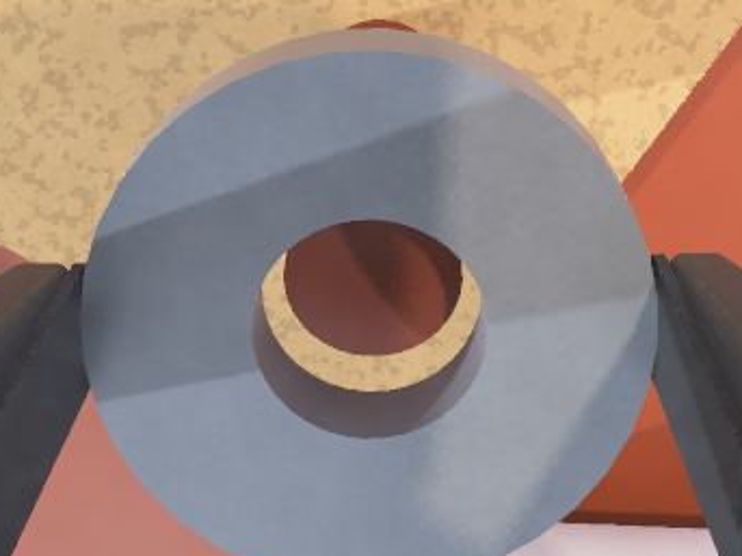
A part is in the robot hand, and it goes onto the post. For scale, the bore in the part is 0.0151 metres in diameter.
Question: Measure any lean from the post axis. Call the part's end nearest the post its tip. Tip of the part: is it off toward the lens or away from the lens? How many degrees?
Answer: Away from the lens, 5°
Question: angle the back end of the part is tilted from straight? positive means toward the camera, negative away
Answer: +5°
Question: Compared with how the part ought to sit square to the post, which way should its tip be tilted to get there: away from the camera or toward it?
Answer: Toward it
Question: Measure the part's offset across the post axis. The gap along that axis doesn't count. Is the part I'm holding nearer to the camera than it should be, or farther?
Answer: It's nearer than it should be.
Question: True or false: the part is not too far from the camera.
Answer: True
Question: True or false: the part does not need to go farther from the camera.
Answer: False
